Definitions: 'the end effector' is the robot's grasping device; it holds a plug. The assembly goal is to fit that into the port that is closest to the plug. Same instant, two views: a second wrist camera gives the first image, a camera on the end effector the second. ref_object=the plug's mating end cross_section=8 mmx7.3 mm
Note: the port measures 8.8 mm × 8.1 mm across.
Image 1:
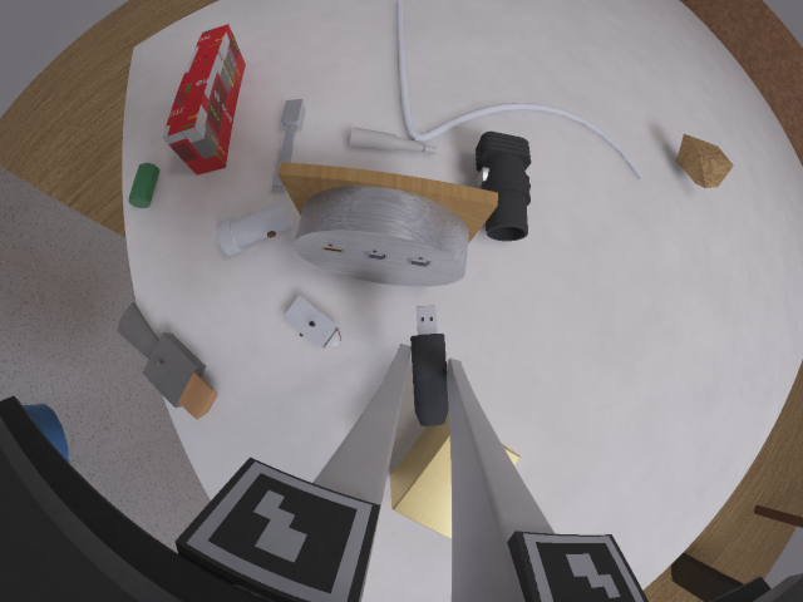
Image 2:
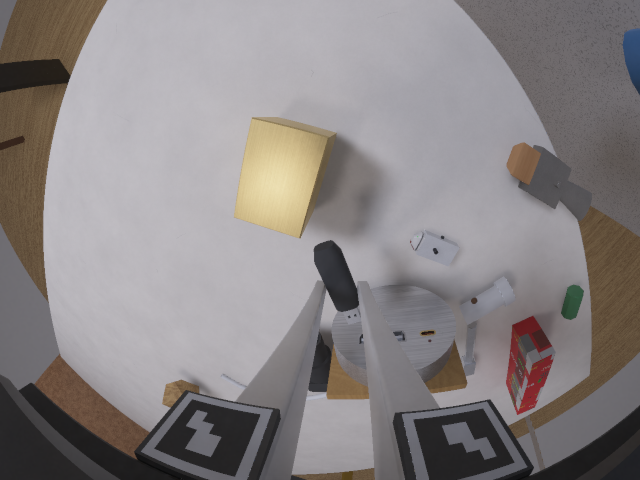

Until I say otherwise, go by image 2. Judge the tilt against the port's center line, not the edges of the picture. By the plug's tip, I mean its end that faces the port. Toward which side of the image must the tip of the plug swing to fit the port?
Left
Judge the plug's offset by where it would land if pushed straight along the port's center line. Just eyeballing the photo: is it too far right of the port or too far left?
It's too far left.
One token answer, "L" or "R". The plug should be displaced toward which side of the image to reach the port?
R
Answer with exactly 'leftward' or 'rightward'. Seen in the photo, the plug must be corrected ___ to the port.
rightward
